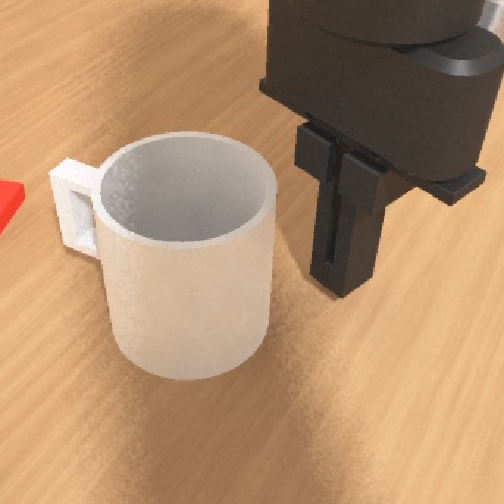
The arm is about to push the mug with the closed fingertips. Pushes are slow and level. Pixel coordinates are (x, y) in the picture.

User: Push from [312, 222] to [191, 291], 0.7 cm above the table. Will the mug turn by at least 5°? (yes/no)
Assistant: no
